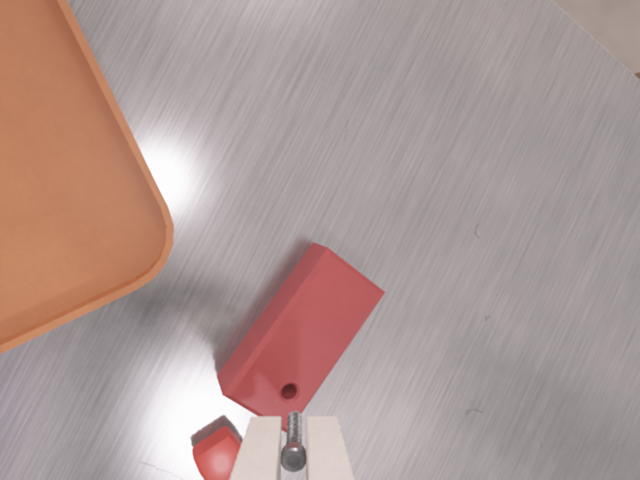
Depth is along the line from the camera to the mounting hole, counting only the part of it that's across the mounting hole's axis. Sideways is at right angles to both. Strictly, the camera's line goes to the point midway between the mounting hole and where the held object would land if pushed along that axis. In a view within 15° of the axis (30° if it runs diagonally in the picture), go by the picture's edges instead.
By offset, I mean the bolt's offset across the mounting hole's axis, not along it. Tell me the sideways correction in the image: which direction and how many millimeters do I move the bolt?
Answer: Right, 3.0 mm

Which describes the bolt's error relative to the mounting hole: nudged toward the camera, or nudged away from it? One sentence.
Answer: It's nudged away from the camera.

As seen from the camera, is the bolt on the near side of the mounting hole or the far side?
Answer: far

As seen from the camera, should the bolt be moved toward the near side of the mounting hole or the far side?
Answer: near

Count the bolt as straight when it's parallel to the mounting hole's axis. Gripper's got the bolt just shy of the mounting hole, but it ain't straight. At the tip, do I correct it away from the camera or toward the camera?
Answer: Toward

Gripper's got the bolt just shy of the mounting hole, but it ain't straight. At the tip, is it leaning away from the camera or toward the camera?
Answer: Away

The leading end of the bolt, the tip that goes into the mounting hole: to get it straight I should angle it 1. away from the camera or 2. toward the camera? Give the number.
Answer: 2

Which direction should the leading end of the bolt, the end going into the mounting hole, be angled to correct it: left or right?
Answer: left

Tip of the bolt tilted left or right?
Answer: Right

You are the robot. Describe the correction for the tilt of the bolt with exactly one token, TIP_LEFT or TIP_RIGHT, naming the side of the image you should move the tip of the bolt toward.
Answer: TIP_LEFT
